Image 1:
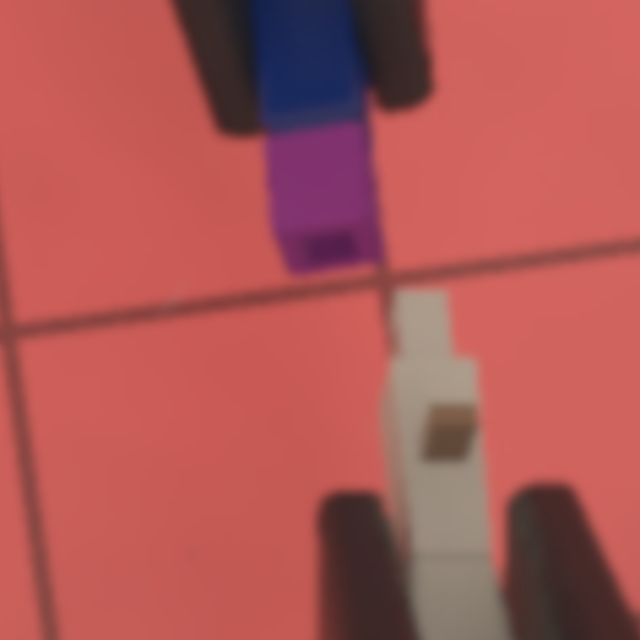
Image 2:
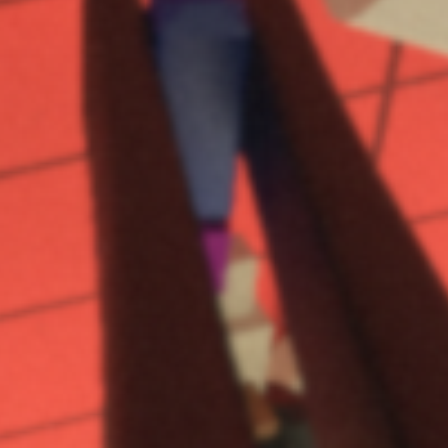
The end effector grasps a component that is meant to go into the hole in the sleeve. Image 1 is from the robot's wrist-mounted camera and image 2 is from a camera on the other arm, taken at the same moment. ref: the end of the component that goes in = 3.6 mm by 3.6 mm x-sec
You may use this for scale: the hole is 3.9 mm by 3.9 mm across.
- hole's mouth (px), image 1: [329, 248]
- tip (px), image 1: [417, 302]
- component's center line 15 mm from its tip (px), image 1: [436, 480]
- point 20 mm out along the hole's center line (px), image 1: [353, 493]
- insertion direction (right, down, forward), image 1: [-0.06, -0.89, 0.45]
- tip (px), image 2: [231, 249]
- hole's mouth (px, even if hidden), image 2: [177, 267]
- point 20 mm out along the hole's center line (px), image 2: [165, 419]
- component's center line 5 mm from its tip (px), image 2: [227, 289]
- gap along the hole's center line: 3 mm
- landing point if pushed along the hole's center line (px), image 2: [233, 226]
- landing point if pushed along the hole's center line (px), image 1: [414, 269]

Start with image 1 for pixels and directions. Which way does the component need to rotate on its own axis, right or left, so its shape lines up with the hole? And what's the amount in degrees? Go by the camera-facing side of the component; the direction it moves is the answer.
Can't tell exactly from this view: somewhere between 41° left and 7° left. A closer look or another angle would help.

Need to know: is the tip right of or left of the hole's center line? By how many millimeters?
6 mm right

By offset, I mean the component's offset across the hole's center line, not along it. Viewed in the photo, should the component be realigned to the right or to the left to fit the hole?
Left

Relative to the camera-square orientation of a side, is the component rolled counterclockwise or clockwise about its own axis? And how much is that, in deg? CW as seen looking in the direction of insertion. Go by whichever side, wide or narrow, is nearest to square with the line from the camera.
Hard to tell from this view: probably between 22° clockwise and 27° counterclockwise. I'd look again from closer, or from another side.

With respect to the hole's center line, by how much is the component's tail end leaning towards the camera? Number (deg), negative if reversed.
2

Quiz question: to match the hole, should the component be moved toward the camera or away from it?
Toward it

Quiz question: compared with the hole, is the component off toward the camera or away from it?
Away from it

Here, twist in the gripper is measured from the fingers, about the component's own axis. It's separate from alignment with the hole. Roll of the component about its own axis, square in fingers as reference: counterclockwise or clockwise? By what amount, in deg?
Hard to tell from this view: probably between 10° clockwise and 24° counterclockwise. A closer look or another angle would help.
